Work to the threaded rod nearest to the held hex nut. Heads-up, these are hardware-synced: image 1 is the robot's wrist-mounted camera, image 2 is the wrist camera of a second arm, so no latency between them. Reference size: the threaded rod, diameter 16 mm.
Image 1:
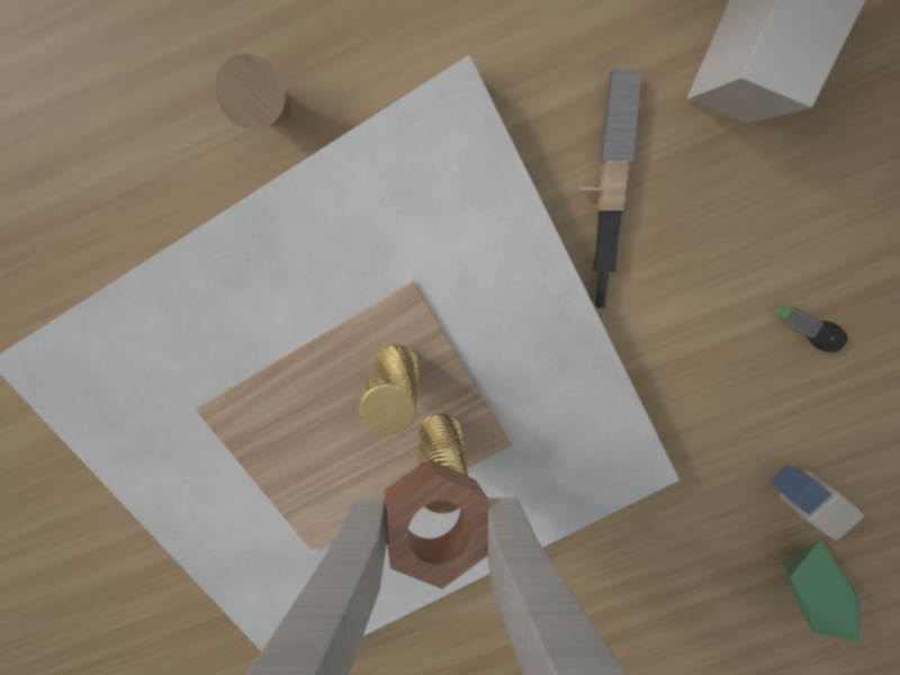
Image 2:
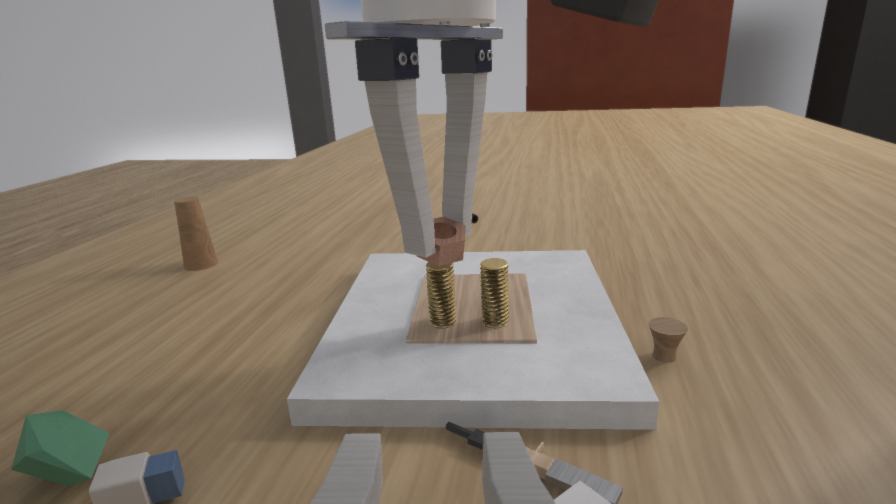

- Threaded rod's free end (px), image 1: [443, 492]
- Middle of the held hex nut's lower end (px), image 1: [431, 509]
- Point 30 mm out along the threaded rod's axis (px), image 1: [446, 571]
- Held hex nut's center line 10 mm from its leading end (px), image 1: [437, 526]
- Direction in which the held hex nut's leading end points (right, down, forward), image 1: [-0.19, -0.06, 0.98]
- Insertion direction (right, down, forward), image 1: [-0.04, -0.29, 0.96]
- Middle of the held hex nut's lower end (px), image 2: [440, 250]
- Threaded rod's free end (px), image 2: [439, 263]
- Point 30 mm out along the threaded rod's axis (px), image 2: [436, 211]
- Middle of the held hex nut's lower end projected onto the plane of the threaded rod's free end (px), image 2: [441, 261]
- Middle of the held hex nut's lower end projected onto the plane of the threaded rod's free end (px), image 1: [431, 496]
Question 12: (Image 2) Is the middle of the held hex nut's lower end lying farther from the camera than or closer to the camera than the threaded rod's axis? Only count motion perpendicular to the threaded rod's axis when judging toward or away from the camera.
Farther
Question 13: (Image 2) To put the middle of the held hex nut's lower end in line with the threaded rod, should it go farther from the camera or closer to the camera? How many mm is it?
3.4 mm closer
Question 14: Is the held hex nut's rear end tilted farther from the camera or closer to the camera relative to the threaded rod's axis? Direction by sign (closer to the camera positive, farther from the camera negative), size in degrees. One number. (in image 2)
15
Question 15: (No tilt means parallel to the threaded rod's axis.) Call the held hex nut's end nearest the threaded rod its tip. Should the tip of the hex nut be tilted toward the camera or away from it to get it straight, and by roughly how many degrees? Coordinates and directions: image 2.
Toward the camera, 15°
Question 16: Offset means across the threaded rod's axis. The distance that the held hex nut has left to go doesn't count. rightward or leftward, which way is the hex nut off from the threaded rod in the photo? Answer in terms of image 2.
rightward
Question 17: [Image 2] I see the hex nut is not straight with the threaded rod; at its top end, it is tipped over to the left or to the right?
It is tipped to the right.
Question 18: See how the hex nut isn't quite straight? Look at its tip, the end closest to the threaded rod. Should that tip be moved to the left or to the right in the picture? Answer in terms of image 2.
Right
